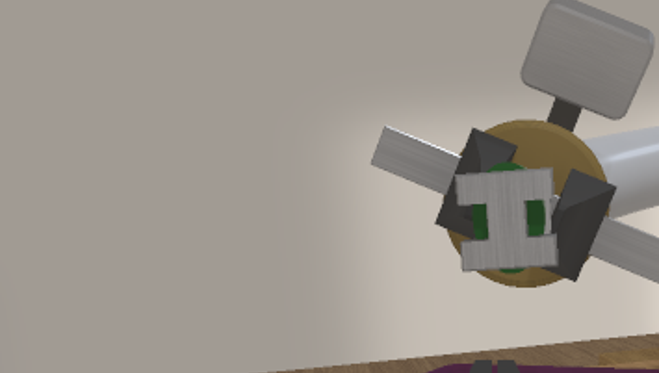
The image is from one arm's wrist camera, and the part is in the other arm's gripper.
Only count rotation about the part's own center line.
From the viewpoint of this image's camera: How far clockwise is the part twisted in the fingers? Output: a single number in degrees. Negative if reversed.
-26
